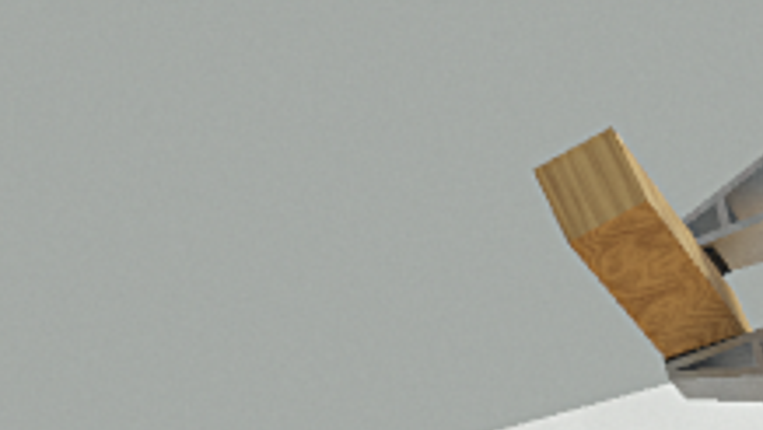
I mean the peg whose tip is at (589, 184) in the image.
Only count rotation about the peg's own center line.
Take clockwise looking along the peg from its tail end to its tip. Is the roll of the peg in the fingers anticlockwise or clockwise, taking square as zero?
Clockwise
